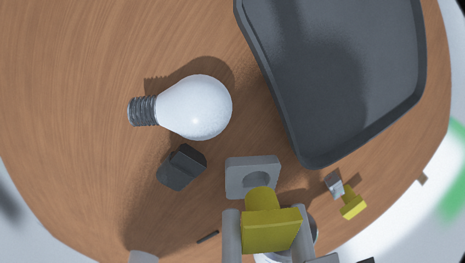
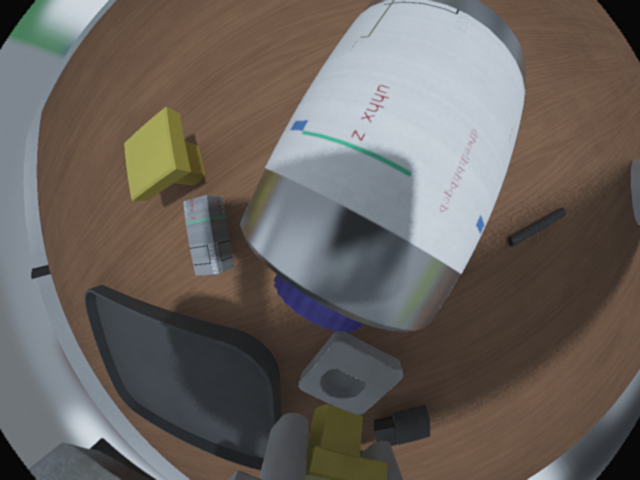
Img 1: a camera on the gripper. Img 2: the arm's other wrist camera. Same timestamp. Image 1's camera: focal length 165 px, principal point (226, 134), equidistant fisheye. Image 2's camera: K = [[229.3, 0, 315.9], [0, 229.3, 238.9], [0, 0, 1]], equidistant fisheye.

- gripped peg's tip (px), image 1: (260, 198)
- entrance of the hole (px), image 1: (256, 181)
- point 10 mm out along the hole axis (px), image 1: (258, 191)
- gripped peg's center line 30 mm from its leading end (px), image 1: (268, 233)
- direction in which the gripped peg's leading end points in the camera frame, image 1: [0.00, -0.37, 0.93]
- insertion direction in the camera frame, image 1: [-0.06, -0.52, 0.85]
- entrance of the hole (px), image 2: (342, 384)
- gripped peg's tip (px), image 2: (338, 415)
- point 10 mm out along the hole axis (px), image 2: (341, 397)
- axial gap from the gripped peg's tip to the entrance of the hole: 18.7 mm
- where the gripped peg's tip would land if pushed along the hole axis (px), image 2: (340, 389)
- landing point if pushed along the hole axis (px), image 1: (255, 178)

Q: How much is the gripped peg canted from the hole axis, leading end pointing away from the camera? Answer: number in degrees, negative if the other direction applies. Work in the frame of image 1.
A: 11

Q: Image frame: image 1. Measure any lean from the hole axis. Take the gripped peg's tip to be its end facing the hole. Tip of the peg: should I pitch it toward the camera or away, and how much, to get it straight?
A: Toward, 11°

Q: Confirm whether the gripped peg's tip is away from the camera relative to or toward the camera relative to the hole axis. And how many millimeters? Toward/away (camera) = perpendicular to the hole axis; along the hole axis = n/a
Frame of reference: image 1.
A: toward, 3.7 mm

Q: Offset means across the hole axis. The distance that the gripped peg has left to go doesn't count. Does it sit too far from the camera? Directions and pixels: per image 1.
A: No.

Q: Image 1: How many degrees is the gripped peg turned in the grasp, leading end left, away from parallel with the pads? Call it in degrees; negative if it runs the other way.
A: 0

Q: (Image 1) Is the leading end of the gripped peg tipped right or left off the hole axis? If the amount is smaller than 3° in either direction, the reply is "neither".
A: neither
